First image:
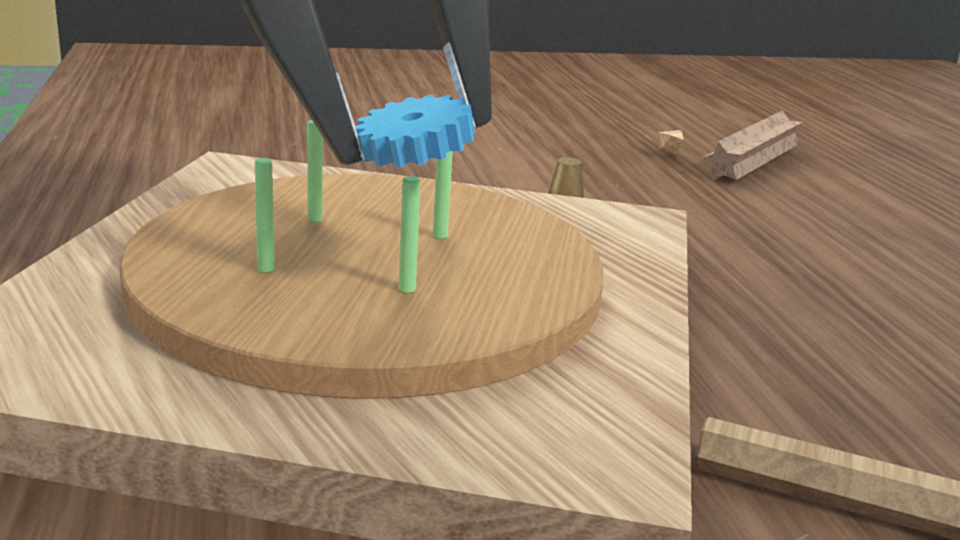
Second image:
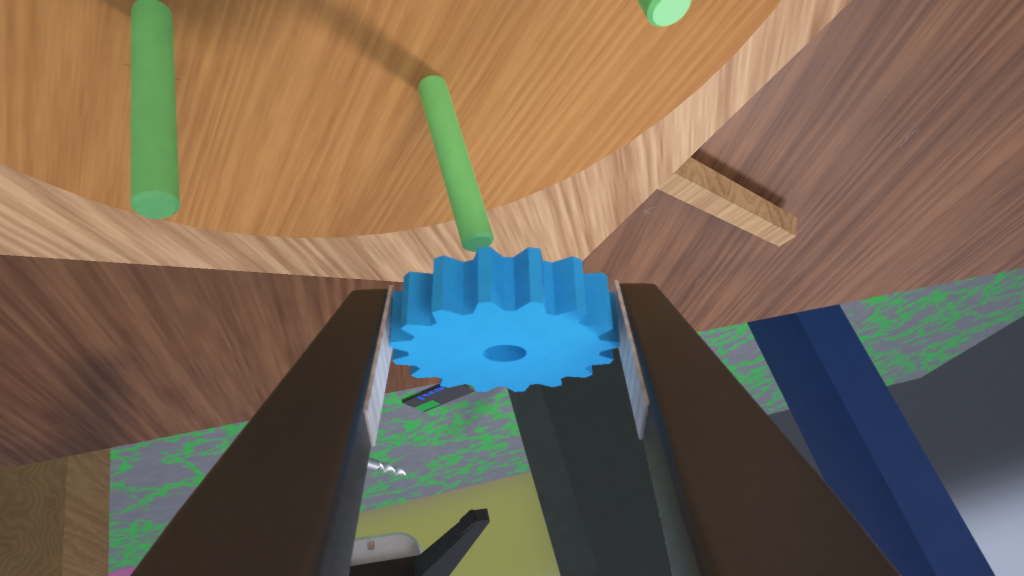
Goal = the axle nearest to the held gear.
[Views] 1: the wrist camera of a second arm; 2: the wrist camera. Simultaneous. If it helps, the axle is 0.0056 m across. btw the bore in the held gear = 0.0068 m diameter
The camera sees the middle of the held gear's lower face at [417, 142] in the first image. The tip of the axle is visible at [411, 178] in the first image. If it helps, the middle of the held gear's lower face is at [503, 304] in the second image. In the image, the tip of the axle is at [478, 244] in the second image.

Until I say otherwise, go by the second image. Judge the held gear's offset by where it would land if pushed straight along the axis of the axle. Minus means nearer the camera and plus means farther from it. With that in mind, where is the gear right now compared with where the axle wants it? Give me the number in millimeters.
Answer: +1 mm
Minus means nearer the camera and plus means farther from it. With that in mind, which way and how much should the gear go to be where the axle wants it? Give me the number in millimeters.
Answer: -1 mm
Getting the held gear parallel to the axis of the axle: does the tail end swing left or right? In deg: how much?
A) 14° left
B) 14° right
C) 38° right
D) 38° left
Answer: B
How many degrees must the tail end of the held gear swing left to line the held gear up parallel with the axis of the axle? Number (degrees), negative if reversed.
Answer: -14
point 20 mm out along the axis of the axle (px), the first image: [413, 115]
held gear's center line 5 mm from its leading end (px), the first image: [414, 127]
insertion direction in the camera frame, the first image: [-0.06, 0.91, 0.40]
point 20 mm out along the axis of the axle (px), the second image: [510, 349]
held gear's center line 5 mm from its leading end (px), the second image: [504, 332]
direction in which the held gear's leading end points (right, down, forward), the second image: [-0.03, -0.88, 0.48]
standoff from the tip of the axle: 12 mm
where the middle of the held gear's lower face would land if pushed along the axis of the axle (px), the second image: [486, 245]
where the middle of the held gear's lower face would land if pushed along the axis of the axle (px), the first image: [416, 179]
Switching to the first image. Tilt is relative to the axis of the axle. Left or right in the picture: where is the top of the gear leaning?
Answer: Left
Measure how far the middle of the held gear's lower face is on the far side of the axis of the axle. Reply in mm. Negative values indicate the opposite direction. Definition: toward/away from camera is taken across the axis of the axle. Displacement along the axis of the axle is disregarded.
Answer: 0
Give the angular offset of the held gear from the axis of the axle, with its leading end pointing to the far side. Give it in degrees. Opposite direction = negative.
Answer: 5
